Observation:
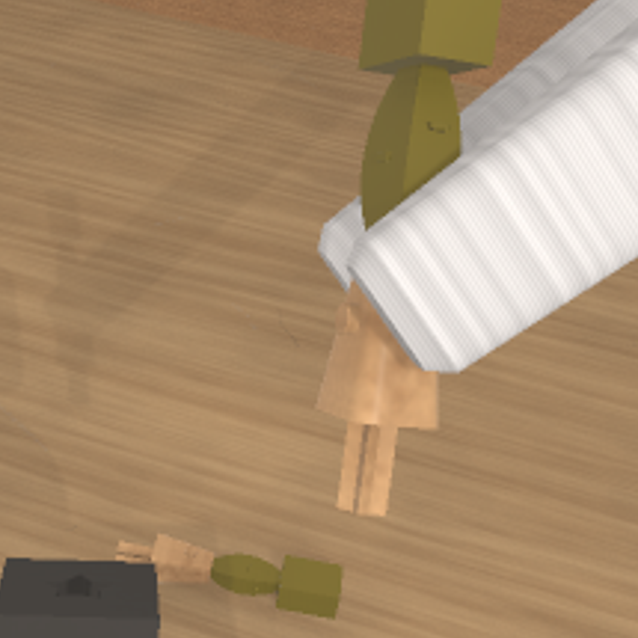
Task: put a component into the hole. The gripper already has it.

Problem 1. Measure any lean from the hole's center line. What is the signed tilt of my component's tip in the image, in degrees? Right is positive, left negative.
-3°
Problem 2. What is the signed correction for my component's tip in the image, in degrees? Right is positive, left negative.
3°
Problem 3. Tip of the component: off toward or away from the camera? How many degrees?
Toward, 6°
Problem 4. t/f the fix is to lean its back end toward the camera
true
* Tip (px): [362, 511]
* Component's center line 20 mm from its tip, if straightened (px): [384, 280]
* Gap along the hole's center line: 2.1 mm
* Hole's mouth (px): [78, 586]
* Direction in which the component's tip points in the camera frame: [-0.10, 0.97, 0.20]
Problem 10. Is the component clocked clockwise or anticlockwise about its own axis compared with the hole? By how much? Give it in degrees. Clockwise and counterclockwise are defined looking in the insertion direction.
Unclear from this view: probably between 5 degrees clockwise and 23 degrees anticlockwise. I'd look again from closer, or from another side.
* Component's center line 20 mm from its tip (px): [393, 279]
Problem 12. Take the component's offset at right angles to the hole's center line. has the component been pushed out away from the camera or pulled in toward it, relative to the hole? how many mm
pushed out away from the camera, 17.8 mm
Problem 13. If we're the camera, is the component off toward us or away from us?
away from us
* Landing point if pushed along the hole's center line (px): [360, 533]
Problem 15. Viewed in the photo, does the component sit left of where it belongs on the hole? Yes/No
No
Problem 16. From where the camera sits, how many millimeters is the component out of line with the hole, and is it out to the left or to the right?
22.5 mm, to the right
